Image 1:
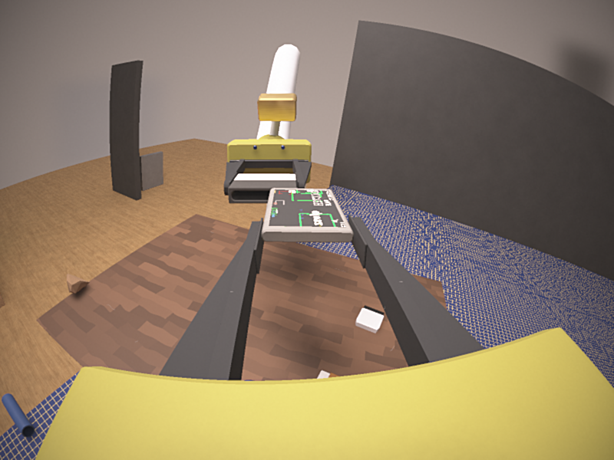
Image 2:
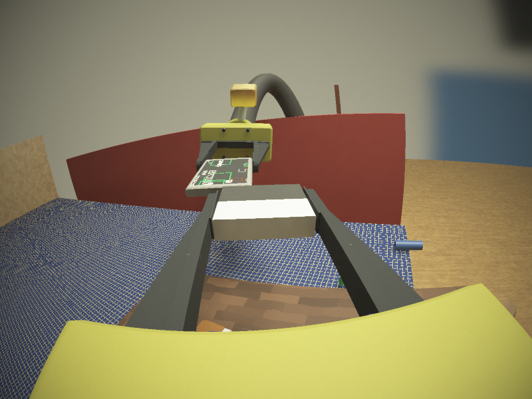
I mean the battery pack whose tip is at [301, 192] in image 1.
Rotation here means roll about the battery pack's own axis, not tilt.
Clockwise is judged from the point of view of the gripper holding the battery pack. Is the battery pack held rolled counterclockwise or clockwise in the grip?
clockwise
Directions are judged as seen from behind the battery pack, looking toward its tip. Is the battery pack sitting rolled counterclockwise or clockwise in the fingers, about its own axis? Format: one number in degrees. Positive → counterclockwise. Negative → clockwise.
-4
